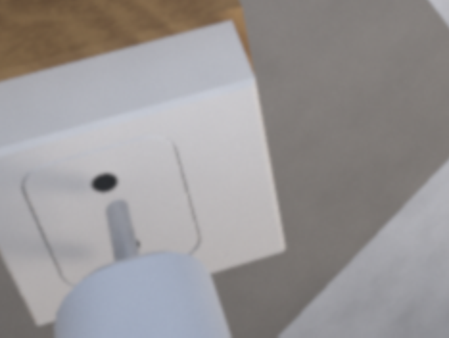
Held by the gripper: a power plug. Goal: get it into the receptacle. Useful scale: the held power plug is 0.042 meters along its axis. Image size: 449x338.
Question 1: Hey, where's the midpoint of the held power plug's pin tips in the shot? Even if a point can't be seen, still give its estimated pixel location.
(118, 243)
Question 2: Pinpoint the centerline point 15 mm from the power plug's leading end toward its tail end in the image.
(133, 322)
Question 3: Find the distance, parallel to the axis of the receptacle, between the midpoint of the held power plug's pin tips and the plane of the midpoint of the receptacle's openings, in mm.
4.0 mm
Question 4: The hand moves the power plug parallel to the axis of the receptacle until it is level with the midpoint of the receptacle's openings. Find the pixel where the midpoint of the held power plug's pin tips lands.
(116, 224)
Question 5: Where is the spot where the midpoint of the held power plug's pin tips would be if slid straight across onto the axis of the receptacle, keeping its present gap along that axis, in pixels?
(117, 234)
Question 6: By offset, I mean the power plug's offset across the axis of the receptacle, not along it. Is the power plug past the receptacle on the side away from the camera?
Yes
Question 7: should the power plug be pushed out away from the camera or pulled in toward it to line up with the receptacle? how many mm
pulled in toward the camera, 2.3 mm
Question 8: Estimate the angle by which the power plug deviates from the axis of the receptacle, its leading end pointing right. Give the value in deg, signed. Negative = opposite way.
-6
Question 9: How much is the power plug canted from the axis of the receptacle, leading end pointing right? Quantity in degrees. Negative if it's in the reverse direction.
-6
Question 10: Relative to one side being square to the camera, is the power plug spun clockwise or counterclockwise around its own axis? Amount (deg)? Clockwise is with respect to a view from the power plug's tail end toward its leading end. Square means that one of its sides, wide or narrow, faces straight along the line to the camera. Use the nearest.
clockwise, 6°
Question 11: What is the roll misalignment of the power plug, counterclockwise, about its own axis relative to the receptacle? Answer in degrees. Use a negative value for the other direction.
-12
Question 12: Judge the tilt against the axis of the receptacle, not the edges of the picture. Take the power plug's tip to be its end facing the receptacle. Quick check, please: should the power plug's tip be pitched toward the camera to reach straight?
Yes
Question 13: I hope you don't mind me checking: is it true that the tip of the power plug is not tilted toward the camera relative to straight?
Yes
